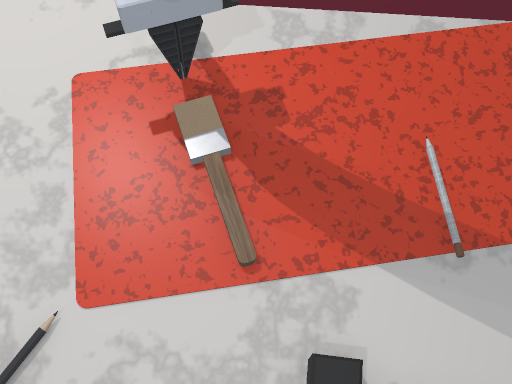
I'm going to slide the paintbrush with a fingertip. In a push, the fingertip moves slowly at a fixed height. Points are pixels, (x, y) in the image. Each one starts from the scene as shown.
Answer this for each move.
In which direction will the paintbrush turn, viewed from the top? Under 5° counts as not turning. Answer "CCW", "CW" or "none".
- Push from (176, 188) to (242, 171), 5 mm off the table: CCW
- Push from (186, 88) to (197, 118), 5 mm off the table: none
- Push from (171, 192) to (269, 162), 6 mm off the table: CCW
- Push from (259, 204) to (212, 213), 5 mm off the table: CW
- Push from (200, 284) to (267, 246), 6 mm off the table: CCW
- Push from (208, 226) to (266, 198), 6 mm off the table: CCW
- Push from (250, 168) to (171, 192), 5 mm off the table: CW
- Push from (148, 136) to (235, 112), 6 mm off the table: CW
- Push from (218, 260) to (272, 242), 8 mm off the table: CCW
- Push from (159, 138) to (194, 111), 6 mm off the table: CW
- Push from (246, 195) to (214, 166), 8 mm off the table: CW
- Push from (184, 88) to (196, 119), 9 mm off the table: none
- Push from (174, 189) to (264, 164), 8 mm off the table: CCW
